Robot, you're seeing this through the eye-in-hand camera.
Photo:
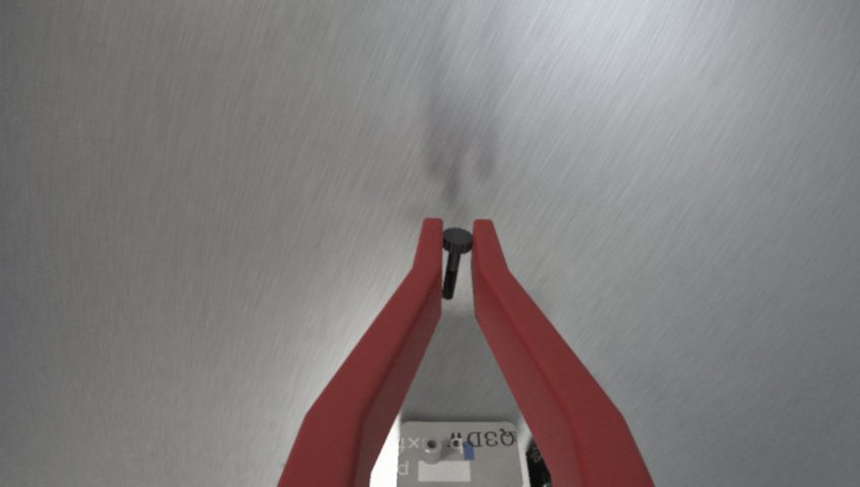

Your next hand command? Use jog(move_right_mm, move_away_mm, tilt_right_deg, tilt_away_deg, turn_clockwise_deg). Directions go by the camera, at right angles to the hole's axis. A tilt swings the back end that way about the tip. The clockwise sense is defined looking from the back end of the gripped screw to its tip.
jog(-3.6, -5.6, -6, 2, 0)
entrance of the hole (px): (432, 444)
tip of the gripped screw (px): (447, 296)
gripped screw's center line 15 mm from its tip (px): (454, 258)
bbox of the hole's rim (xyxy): [426, 440, 437, 448]
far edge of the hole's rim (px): (432, 440)
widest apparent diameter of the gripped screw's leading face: 12 px
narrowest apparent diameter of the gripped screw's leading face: 8 px
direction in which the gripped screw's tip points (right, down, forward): [-0.12, 0.84, 0.54]
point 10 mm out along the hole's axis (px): (432, 429)
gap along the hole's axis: 0.073 m
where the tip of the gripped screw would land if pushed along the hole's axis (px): (441, 434)
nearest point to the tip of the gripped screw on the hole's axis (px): (435, 306)
